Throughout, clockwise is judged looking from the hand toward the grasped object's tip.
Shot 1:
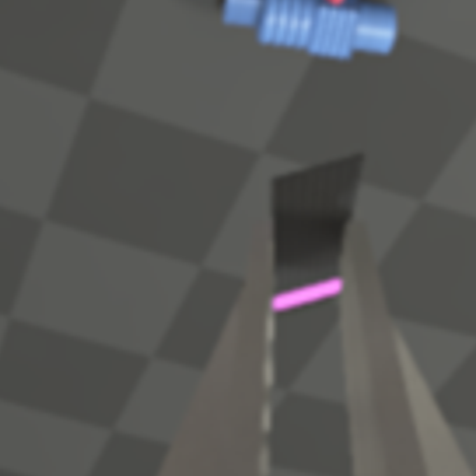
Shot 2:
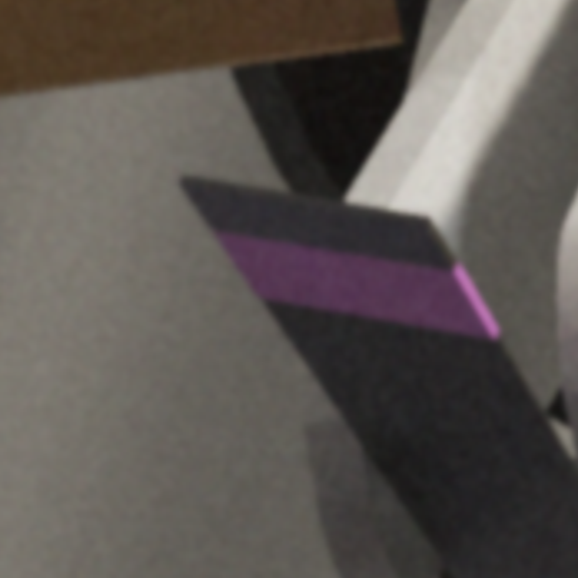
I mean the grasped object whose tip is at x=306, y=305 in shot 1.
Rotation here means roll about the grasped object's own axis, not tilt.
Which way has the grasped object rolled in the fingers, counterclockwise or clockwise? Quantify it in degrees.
17° counterclockwise
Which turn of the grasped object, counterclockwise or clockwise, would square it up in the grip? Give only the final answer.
clockwise
